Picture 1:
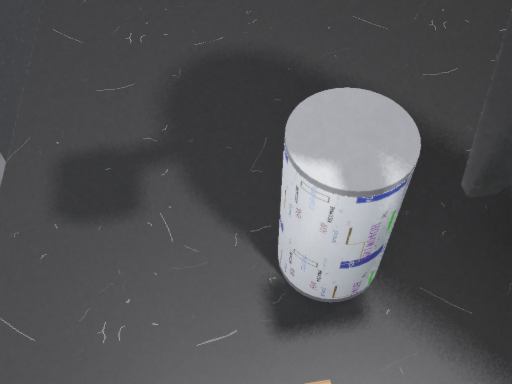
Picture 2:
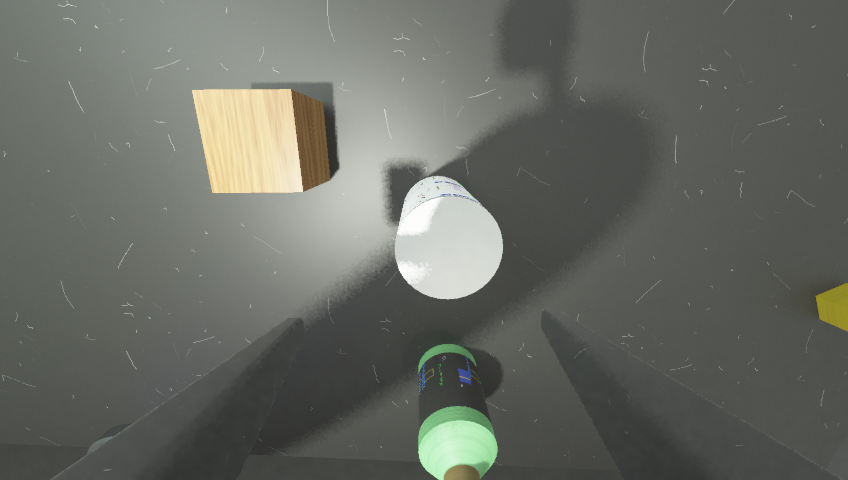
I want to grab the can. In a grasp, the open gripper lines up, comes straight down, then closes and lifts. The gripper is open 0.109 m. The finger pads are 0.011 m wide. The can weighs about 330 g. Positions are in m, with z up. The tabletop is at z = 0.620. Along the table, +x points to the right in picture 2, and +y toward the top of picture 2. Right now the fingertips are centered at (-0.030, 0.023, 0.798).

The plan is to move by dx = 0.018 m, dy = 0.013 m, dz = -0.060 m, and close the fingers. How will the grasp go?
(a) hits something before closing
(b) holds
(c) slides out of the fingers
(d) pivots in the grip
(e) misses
b
